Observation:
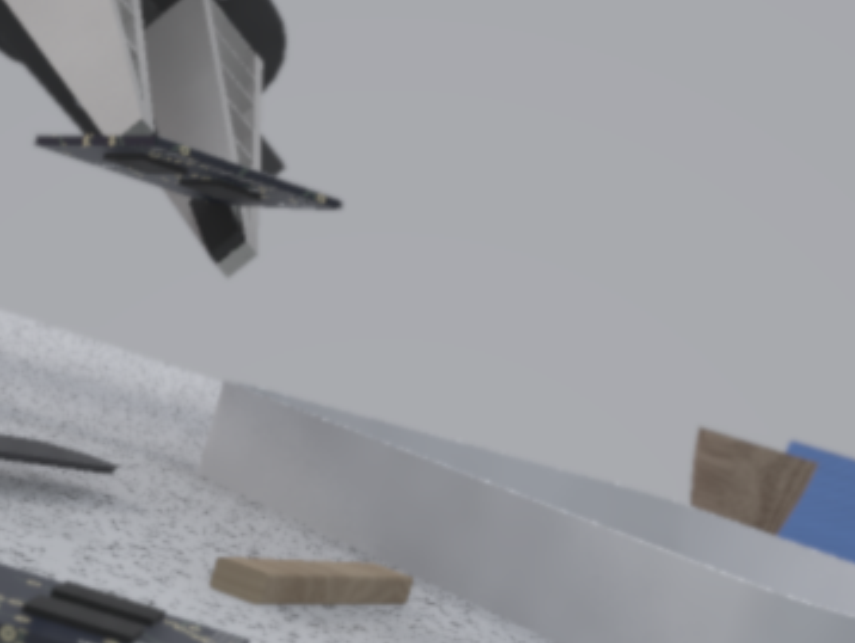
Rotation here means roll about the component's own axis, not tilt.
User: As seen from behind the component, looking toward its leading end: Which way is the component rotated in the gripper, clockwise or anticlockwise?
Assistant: Clockwise
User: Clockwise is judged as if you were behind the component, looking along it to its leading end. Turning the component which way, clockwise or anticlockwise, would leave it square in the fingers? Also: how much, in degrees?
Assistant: Anticlockwise, 29°
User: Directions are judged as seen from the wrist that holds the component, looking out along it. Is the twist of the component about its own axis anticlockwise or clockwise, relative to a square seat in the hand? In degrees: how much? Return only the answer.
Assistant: Clockwise, 29°
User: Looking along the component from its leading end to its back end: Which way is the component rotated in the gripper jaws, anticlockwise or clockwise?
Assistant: Anticlockwise
